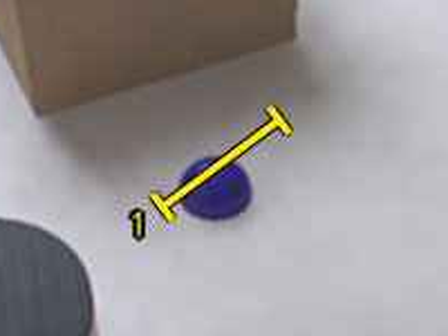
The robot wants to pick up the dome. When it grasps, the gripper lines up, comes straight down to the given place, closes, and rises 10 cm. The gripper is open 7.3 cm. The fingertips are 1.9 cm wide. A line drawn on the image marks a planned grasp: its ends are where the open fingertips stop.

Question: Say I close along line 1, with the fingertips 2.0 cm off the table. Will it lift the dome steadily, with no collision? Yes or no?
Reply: No
